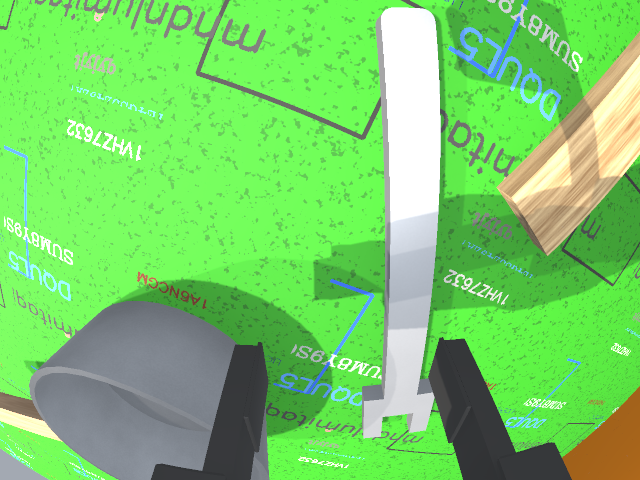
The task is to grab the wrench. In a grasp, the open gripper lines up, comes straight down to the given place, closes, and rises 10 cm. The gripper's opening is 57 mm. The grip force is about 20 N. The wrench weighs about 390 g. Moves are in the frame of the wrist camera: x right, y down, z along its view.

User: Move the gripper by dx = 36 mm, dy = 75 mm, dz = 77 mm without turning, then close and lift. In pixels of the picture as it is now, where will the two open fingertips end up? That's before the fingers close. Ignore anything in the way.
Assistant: [349, 427] and [437, 419]

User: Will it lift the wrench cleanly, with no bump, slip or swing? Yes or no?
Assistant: No
